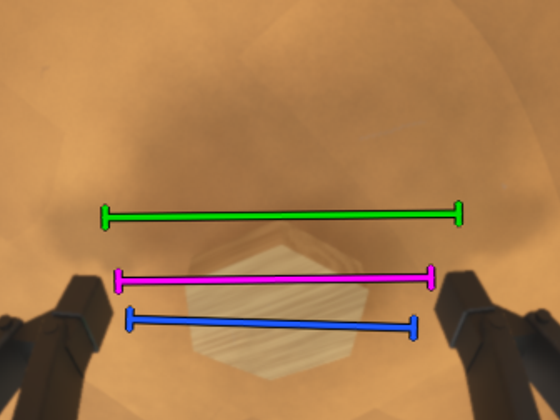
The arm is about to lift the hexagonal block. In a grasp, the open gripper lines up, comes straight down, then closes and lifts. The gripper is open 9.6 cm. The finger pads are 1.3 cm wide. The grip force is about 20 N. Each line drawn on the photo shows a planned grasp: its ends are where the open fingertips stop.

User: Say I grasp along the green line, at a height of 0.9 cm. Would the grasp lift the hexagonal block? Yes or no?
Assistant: No
